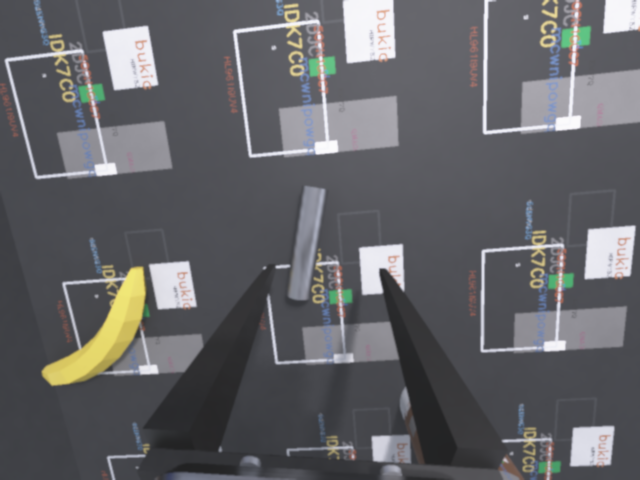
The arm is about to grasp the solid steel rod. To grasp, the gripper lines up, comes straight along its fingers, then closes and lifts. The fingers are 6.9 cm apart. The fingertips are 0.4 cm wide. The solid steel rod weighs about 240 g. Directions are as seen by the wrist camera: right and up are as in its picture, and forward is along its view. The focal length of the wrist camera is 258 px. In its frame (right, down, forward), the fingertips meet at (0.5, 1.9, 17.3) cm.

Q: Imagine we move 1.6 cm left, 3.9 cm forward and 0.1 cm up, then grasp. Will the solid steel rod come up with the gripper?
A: Yes
